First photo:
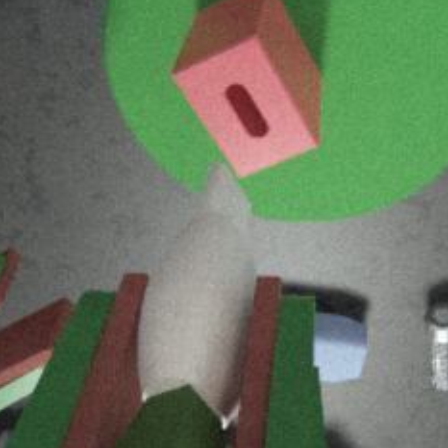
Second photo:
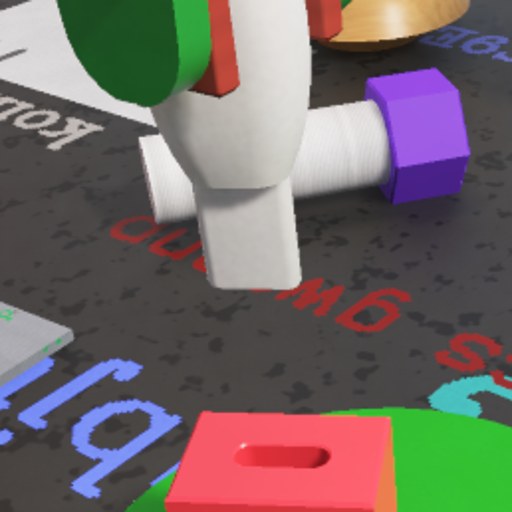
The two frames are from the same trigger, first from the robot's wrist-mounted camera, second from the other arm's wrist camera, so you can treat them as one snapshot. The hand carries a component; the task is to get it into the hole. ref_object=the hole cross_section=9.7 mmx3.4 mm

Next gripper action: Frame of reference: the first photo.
It's lined up and straight, so guide it straight in.

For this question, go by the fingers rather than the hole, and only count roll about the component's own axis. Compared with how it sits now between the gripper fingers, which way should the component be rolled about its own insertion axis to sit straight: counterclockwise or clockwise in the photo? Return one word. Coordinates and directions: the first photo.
clockwise

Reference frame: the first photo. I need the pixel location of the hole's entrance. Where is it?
(246, 111)

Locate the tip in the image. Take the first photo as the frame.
(230, 187)

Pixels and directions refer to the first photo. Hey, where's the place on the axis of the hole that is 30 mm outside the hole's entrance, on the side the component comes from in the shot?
(220, 239)

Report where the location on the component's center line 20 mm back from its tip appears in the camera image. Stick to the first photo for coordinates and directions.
(207, 299)

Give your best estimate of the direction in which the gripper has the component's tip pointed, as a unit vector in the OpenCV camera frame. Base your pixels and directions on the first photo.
[0.02, -0.55, 0.84]

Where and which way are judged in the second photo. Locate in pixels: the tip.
(255, 282)

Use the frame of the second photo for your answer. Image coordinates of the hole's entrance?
(281, 454)

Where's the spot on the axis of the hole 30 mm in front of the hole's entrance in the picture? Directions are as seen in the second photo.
(242, 181)

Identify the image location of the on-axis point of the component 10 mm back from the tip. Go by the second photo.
(240, 180)

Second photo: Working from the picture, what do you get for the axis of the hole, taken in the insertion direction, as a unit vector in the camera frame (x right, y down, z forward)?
[0.03, 0.80, 0.60]

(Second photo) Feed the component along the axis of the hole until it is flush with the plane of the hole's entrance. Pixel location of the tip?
(279, 454)

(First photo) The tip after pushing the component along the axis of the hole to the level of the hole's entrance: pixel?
(246, 110)
